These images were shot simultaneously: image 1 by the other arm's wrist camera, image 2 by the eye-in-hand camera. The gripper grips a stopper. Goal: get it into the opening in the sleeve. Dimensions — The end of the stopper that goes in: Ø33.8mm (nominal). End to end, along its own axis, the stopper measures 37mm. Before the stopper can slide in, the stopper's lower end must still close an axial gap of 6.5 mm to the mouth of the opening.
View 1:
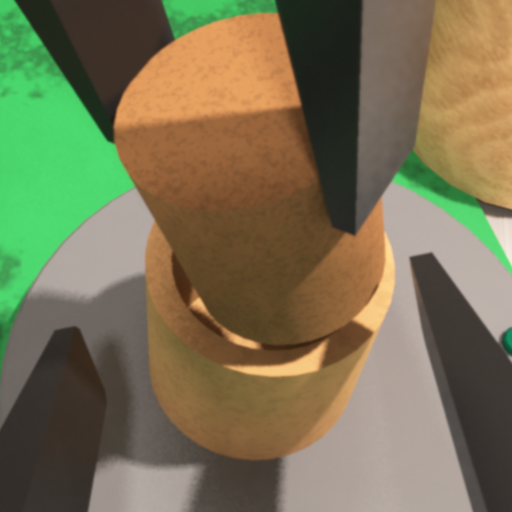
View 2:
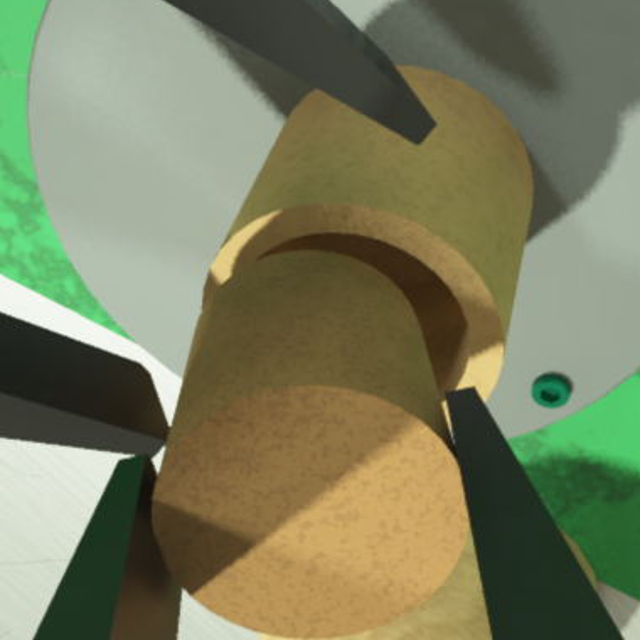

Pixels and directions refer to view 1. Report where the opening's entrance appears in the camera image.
(270, 260)
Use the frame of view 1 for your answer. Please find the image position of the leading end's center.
(288, 260)
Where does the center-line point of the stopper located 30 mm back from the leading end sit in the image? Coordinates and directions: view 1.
(252, 140)
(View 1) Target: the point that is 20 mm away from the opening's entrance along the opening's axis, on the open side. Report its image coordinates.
(282, 194)
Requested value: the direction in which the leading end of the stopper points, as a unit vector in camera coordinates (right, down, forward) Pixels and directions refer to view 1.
[0.23, 0.57, 0.79]
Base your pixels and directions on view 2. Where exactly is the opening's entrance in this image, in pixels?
(348, 335)
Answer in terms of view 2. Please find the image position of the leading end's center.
(307, 354)
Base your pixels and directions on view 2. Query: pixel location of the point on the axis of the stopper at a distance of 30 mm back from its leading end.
(309, 482)
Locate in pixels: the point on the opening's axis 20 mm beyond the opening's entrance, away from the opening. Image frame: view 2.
(316, 427)
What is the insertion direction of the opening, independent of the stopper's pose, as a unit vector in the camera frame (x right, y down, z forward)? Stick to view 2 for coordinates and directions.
[0.26, -0.62, 0.74]
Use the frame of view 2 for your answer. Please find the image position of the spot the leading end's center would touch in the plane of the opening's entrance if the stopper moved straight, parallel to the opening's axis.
(318, 326)
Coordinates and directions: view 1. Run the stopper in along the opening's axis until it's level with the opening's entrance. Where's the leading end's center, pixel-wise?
(284, 280)
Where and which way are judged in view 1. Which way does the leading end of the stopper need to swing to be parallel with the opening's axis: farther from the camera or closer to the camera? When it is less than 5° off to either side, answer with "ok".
ok
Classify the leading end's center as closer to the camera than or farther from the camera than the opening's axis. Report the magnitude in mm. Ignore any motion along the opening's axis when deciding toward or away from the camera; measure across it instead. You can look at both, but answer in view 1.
Closer, 3 mm
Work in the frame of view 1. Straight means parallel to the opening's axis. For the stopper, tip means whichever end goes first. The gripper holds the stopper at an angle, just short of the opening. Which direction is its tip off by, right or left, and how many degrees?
Right, 17 degrees
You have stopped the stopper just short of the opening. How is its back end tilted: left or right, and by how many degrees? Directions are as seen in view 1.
Left, 17°
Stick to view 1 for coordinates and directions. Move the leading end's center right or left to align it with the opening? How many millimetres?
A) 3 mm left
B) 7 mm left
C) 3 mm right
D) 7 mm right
A
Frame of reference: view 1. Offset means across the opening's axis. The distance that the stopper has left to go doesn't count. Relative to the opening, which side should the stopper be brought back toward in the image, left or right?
Left
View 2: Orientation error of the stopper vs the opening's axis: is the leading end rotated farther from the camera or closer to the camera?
Farther
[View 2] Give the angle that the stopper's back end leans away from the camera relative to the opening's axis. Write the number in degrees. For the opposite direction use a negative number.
-13
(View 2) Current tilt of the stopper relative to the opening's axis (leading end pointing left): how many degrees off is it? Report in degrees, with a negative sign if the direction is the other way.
+11
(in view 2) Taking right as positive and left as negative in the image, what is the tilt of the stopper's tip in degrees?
-11°
